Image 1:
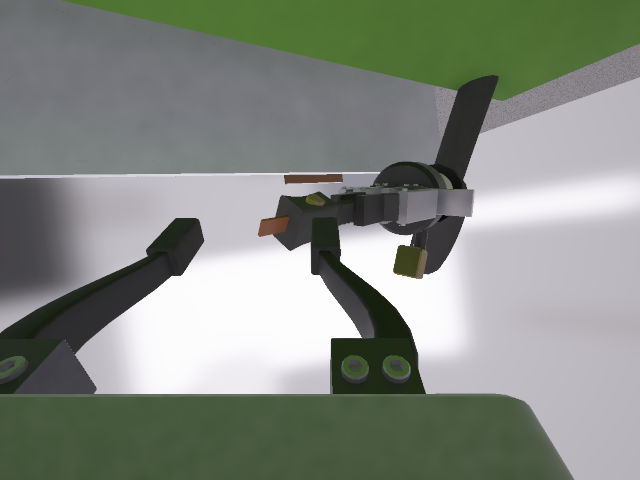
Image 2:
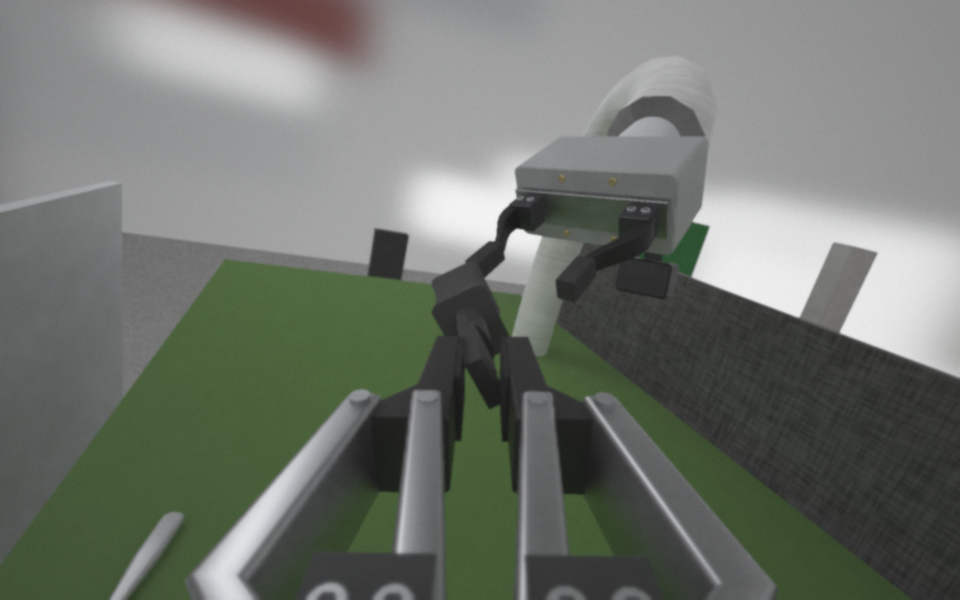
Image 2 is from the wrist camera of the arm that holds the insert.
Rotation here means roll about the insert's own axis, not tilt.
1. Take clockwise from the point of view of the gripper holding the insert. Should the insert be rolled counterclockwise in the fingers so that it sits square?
No
